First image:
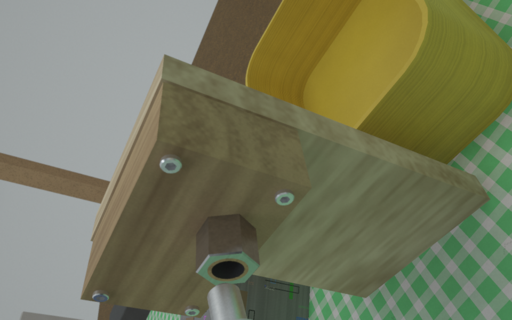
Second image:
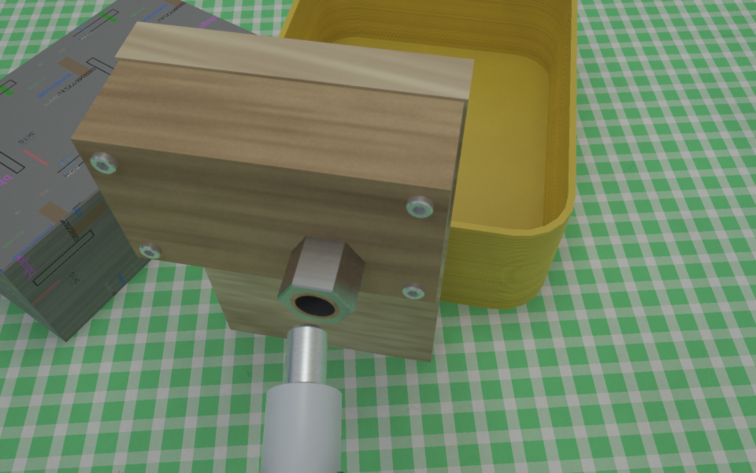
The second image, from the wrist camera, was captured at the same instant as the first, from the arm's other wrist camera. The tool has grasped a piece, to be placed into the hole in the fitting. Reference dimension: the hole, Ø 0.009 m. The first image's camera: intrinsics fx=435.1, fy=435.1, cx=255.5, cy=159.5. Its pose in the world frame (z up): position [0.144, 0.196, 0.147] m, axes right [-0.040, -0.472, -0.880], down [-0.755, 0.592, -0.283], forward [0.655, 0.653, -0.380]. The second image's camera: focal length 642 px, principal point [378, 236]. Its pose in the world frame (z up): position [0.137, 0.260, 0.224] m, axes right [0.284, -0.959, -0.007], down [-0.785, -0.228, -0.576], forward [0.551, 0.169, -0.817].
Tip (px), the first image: [222, 290]
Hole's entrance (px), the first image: [228, 270]
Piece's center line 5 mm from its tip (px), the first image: [226, 306]
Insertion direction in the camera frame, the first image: [-0.09, -0.69, 0.72]
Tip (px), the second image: [307, 329]
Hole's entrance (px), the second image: [314, 306]
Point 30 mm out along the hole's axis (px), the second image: [278, 441]
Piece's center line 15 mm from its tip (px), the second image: [304, 399]
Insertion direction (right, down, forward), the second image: [0.18, -0.80, 0.57]
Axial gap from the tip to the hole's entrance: 6.6 mm
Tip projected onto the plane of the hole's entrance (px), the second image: [315, 301]
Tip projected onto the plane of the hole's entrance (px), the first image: [221, 268]
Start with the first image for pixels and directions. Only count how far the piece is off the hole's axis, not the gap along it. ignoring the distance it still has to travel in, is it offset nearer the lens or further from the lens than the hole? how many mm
nearer the lens, 1.1 mm
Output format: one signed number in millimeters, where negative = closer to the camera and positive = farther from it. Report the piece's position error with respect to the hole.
-1.1
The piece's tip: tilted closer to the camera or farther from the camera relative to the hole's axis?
Farther
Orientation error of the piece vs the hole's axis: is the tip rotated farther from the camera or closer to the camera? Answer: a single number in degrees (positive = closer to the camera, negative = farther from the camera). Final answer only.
-8
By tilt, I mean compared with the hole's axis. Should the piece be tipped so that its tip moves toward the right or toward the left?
Its tip should move toward the right.
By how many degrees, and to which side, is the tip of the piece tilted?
8° to the left
